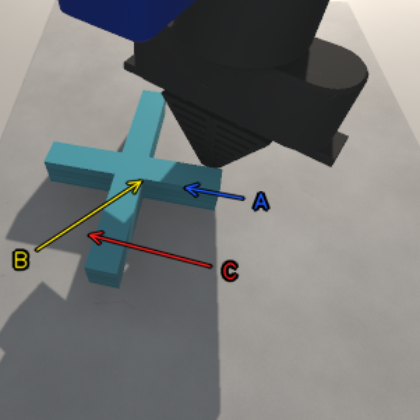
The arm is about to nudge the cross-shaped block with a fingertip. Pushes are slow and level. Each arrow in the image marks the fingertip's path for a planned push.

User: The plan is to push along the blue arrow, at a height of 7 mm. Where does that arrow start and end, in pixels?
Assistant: From [242, 198] to [186, 187]

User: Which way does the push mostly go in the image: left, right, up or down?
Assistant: left

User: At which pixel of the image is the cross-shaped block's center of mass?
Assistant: [132, 175]

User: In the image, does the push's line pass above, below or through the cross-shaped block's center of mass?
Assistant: Through it

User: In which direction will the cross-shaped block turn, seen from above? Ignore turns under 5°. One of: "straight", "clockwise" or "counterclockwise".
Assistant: straight
